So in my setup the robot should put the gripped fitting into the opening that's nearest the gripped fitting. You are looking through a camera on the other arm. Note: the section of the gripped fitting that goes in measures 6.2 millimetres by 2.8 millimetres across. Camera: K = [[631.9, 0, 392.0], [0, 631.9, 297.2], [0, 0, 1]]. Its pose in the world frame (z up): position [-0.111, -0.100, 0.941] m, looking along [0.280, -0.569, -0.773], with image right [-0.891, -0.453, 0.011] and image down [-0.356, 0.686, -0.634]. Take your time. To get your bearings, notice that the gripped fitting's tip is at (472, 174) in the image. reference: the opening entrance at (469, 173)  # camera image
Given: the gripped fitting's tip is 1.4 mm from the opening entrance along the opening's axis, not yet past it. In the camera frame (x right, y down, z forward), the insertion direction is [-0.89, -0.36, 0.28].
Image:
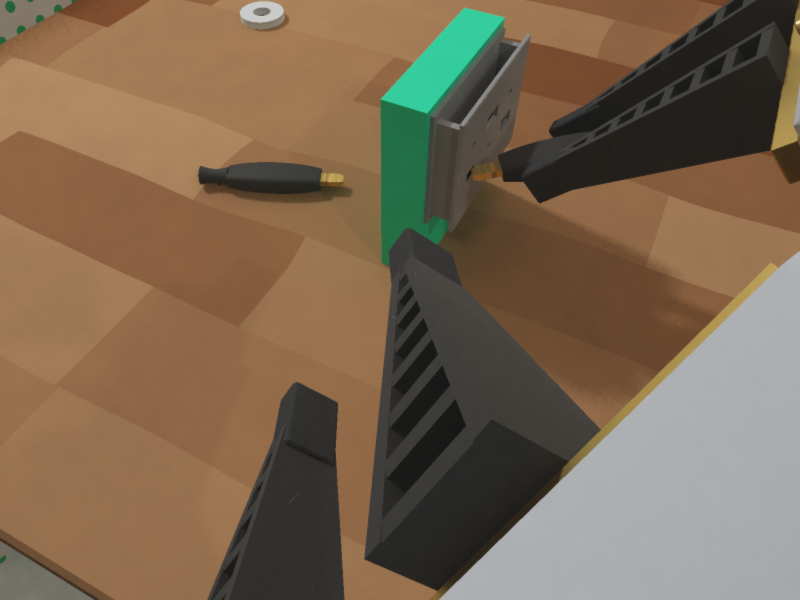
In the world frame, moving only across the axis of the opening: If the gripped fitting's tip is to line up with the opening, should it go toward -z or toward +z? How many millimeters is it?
-z, 1.0 mm
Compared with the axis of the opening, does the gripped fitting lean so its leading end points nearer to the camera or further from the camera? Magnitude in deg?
nearer, 16°
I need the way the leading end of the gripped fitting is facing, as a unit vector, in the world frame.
[0.84, 0.50, -0.21]
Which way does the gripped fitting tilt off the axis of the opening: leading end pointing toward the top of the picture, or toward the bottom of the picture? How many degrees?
down, 29°
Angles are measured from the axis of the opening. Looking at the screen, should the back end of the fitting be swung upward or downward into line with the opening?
downward
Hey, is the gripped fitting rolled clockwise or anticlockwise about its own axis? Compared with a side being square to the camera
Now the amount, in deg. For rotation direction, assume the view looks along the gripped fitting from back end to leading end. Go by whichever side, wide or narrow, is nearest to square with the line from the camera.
Unclear from this view: probably between 30° anticlockwise and 58° anticlockwise. A closer look or another angle would help.
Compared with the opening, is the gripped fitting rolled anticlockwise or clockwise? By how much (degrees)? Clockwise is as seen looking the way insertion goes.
Hard to tell from this view: probably between 22° clockwise and 6° anticlockwise. A closer look or another angle would help.
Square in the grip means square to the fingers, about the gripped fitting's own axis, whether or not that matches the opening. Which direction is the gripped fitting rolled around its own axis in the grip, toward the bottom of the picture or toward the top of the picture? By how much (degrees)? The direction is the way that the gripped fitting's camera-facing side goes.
Unclear from this view: somewhere between 13° up and 16° down. I'd look again from closer, or from another side.
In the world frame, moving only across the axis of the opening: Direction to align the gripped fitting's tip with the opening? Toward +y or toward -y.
-y
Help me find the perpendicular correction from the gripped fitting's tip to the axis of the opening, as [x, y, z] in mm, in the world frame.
[0.0, -1.5, -1.0]
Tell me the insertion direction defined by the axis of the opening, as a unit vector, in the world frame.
[1.00, 0.00, 0.00]
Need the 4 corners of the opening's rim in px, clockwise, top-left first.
(473, 164), (472, 171), (465, 181), (466, 174)
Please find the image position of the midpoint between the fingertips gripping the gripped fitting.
(546, 161)
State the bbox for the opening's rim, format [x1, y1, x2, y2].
[465, 164, 473, 181]
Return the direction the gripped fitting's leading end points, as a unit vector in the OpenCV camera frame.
[-0.98, 0.18, 0.12]
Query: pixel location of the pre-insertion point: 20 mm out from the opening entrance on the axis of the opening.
(519, 189)
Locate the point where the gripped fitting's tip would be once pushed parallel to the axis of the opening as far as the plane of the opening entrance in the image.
(468, 173)
